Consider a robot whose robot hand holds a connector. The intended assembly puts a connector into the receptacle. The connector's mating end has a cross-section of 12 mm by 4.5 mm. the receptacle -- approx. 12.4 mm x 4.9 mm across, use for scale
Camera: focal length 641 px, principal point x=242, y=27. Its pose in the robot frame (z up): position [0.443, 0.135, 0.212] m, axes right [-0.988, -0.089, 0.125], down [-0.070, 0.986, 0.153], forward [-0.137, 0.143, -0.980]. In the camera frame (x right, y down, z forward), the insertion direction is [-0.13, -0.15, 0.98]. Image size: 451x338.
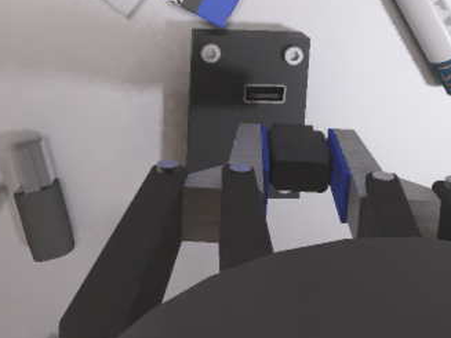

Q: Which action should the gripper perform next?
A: Swing the connector's back end 8° to the right, pivoting on its tip. Shift the connector 5 mm to the left and 6 mm toward the top of the picture. Then slide it straight in.
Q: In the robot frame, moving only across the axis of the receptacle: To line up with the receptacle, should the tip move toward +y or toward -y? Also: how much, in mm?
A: -y, 6 mm
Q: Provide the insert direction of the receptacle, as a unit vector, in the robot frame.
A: [0.00, 0.00, -1.00]
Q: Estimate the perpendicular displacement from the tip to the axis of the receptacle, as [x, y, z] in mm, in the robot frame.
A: [5.5, -5.9, 0.0]
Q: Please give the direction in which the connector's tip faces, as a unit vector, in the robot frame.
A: [-0.14, -0.02, -0.99]
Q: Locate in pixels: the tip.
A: x=291, y=131
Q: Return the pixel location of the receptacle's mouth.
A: x=264, y=93
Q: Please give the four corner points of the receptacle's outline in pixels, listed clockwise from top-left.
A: x=246, y=85, x=284, y=86, x=283, y=101, x=245, y=100
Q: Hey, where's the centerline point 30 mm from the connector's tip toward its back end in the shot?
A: x=299, y=169
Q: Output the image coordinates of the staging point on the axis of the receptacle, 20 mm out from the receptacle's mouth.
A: x=275, y=111
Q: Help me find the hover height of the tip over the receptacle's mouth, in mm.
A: 20 mm
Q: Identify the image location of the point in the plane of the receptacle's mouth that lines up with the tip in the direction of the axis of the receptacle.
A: x=279, y=112
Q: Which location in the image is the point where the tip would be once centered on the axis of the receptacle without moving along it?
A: x=275, y=110
